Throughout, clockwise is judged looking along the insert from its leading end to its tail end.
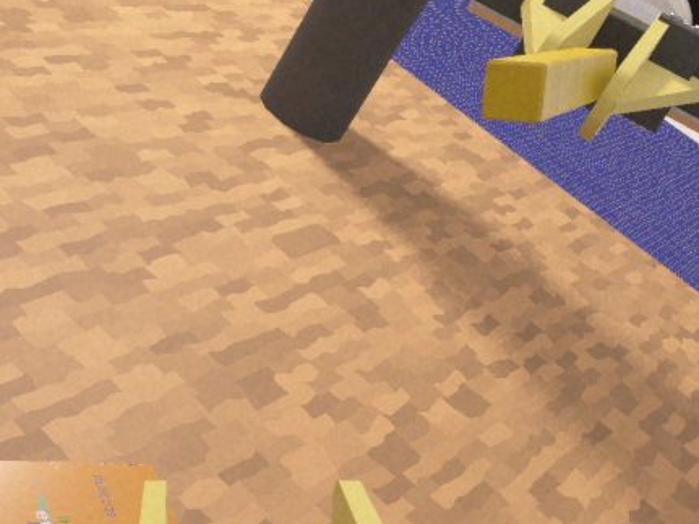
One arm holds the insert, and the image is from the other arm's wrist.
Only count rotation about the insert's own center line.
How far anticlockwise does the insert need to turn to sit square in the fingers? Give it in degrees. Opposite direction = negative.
-24.7

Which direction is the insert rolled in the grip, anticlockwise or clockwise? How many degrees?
Anticlockwise, 24.7 degrees
